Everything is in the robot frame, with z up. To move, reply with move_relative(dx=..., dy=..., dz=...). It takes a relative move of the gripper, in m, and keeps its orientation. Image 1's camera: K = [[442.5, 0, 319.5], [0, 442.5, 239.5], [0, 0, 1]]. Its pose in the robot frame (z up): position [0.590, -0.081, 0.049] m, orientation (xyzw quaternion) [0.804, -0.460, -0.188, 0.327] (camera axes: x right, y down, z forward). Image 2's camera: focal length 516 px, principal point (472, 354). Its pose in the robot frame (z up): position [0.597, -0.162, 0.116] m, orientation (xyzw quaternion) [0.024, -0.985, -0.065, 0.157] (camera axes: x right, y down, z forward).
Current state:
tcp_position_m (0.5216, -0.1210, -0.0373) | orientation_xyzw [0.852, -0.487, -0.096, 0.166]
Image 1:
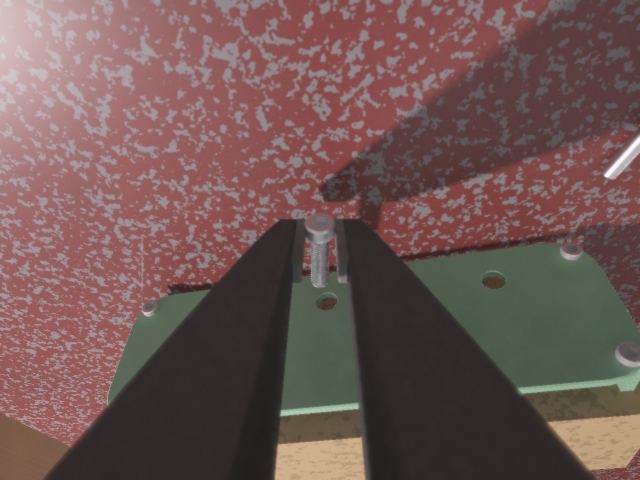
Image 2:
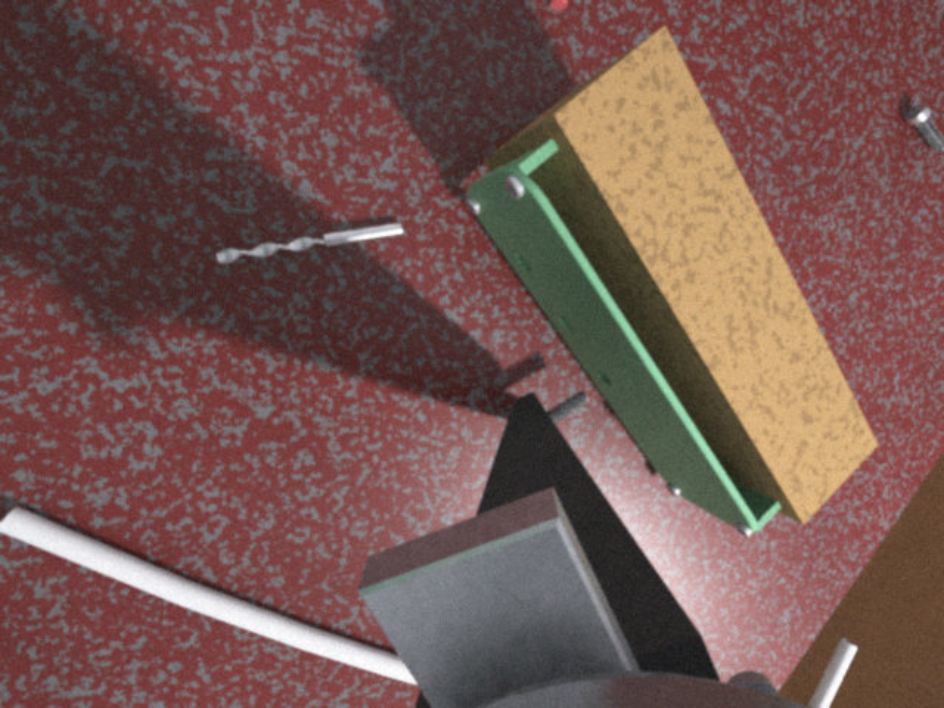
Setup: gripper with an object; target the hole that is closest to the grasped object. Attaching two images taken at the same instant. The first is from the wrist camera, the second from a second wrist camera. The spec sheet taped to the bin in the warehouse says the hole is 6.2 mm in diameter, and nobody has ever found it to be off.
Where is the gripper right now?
(0.5216, -0.1210, -0.0373)
